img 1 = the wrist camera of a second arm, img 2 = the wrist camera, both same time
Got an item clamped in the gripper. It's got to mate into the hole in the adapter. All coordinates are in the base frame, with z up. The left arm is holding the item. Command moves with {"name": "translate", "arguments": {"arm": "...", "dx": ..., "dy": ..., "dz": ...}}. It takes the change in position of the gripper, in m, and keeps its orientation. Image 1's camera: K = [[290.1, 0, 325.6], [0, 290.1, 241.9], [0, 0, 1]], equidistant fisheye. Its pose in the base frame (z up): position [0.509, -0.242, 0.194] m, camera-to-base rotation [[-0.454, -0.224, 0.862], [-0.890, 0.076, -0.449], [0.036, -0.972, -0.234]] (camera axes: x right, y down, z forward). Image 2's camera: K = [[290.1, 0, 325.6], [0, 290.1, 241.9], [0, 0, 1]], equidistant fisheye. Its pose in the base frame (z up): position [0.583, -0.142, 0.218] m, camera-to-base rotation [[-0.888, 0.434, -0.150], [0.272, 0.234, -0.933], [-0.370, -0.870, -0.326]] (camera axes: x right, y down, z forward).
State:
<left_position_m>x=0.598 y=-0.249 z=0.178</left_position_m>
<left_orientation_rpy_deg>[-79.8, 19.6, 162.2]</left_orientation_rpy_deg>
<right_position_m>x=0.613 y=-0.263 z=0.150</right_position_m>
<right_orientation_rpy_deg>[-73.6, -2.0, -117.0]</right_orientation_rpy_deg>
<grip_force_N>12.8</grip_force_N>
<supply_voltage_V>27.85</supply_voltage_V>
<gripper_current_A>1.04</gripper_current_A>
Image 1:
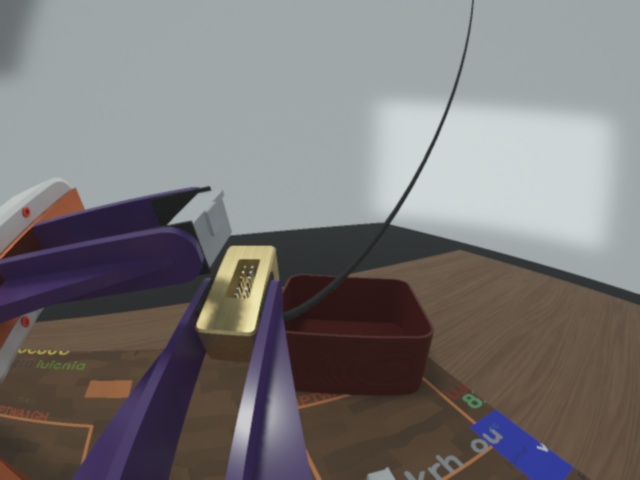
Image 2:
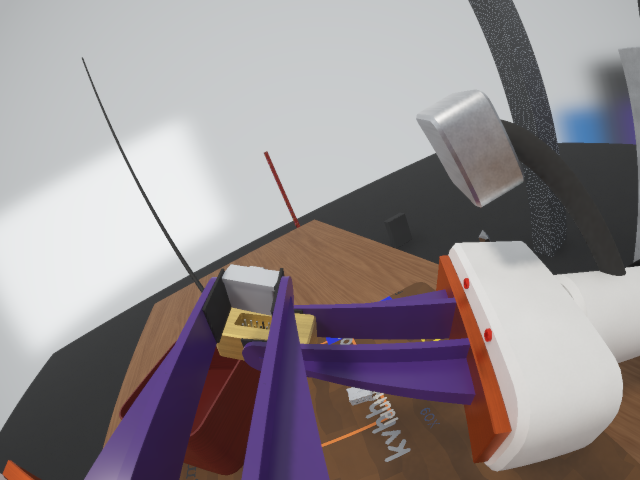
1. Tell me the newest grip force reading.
12.8 N
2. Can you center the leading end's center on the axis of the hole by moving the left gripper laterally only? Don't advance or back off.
{"name": "translate", "arguments": {"arm": "left", "dx": 0.001, "dy": -0.009, "dz": 0.002}}
